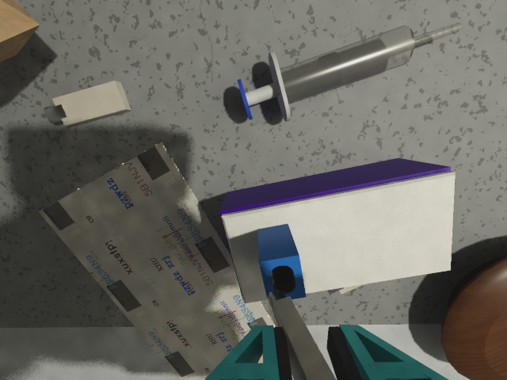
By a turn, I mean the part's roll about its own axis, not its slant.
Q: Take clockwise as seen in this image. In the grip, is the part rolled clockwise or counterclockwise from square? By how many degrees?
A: 7.3° counterclockwise
